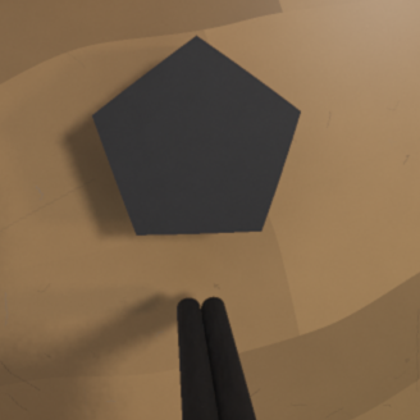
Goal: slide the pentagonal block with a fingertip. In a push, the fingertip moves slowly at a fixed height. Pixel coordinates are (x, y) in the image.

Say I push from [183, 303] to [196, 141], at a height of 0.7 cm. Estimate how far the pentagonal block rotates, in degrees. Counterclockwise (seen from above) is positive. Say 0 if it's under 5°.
0
